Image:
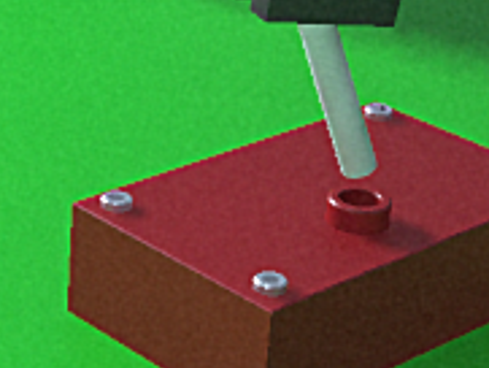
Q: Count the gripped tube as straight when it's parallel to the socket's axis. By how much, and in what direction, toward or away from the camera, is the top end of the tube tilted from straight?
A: 11° toward the camera

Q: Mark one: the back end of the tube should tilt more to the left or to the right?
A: right

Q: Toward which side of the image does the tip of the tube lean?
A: Right

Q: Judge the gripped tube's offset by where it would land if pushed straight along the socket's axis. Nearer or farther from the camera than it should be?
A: nearer

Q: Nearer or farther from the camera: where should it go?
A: farther
